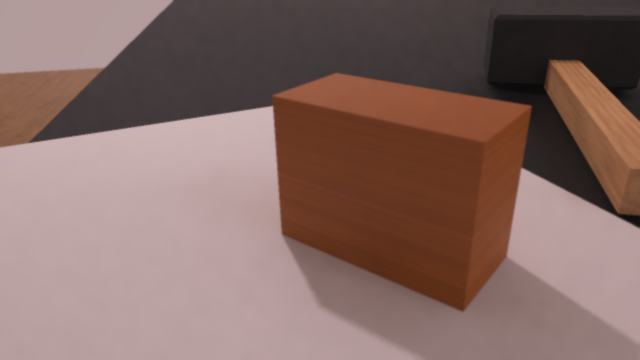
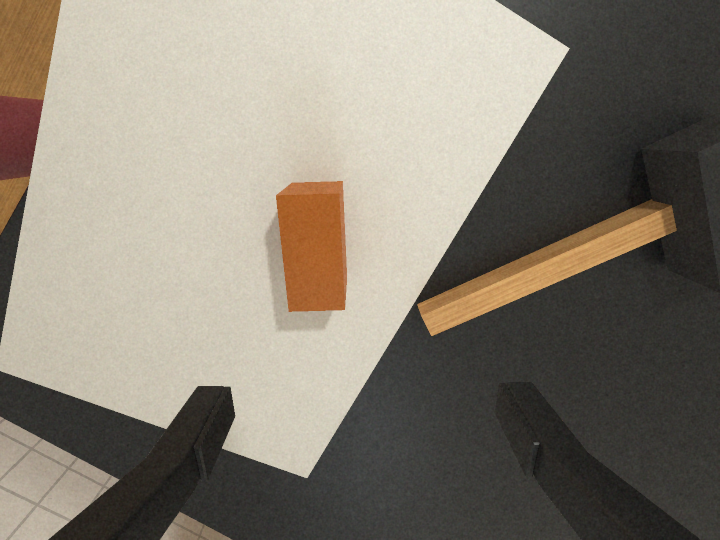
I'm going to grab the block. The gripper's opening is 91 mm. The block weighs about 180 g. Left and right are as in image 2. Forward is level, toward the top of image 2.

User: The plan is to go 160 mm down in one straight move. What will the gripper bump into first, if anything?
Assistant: The block
